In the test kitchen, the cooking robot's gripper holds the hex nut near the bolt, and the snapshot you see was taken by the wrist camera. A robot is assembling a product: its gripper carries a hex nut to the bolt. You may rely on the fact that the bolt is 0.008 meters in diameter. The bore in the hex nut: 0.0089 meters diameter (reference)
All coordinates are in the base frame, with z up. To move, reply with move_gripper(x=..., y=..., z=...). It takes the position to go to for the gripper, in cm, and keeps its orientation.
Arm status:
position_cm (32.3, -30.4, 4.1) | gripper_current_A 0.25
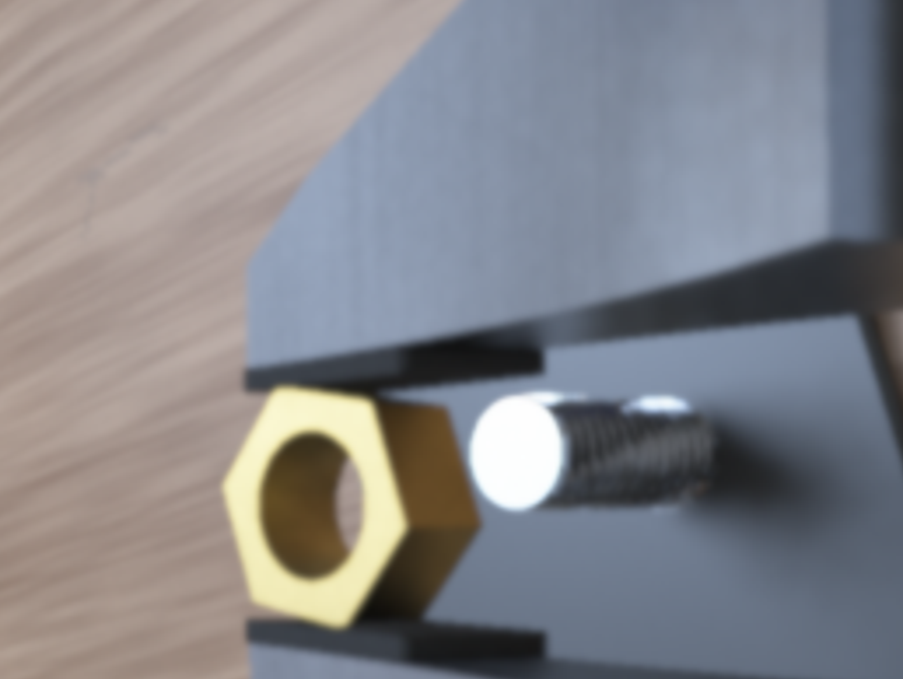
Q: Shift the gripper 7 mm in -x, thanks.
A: move_gripper(x=31.6, y=-30.4, z=4.1)
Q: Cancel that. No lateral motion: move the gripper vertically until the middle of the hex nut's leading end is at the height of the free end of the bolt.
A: move_gripper(x=32.3, y=-30.4, z=2.2)
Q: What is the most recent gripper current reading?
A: 0.25 A
